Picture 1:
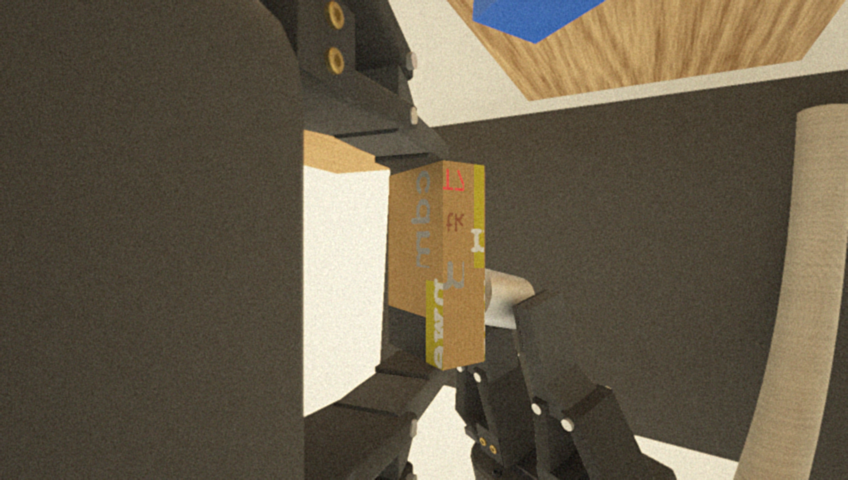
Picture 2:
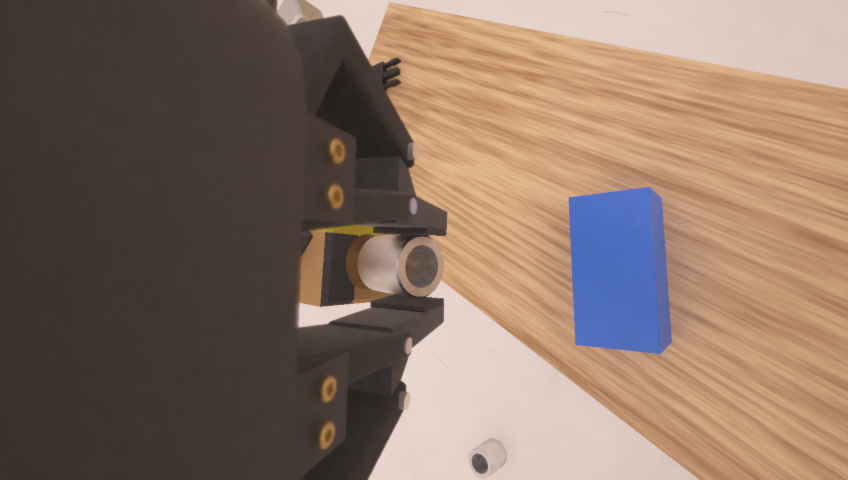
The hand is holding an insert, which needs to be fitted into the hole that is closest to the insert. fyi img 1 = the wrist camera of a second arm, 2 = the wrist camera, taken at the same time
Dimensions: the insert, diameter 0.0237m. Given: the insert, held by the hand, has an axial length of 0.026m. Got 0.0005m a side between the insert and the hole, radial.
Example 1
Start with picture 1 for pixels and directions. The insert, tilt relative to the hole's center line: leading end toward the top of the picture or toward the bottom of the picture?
up
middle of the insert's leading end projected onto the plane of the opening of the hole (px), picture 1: (452, 296)
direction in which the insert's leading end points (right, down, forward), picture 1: [-0.83, -0.23, -0.51]
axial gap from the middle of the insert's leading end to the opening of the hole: 11 mm
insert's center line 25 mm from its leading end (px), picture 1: (514, 302)
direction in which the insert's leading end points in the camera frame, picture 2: [-0.65, 0.00, 0.76]
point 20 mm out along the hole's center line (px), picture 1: (489, 288)
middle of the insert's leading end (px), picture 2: (381, 263)
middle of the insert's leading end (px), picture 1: (472, 294)
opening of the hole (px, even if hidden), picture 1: (452, 291)
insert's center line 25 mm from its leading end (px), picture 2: (419, 266)
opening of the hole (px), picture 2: (366, 261)
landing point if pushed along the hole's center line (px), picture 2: (363, 261)
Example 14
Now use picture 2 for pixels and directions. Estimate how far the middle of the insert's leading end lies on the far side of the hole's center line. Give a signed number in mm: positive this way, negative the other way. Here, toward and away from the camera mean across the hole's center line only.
-2
